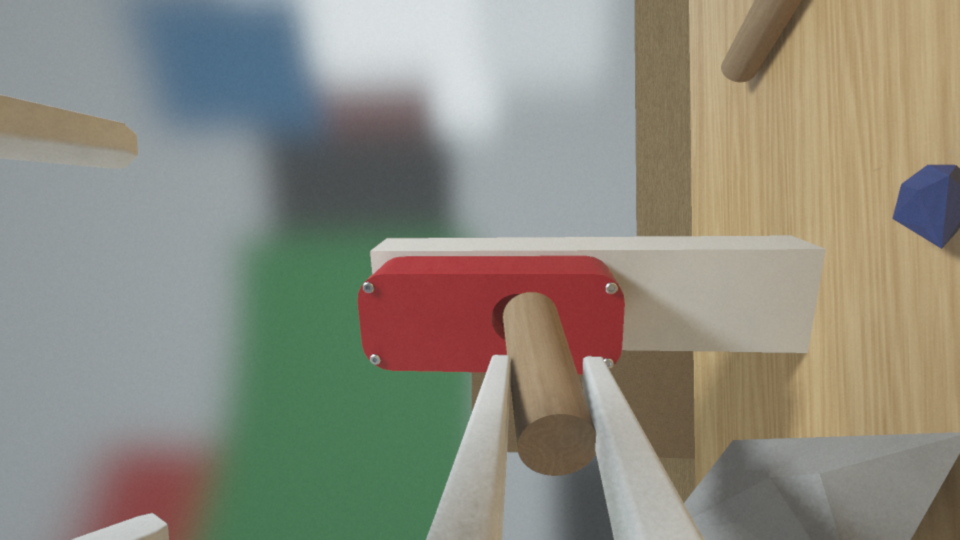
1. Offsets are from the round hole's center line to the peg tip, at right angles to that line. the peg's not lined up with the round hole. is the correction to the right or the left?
to the left

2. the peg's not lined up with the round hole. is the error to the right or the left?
to the right

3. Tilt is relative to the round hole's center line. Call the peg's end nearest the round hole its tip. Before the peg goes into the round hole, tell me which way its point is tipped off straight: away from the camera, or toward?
Toward

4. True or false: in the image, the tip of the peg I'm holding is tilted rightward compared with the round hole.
False

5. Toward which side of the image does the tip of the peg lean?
Left

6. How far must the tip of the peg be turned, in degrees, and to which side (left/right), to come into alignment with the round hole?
6 degrees, right

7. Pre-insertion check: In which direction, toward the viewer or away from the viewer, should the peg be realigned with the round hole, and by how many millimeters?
Away from the viewer, 11.6 mm

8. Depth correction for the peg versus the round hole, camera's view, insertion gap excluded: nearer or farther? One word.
farther

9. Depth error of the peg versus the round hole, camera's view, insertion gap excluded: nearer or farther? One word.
nearer
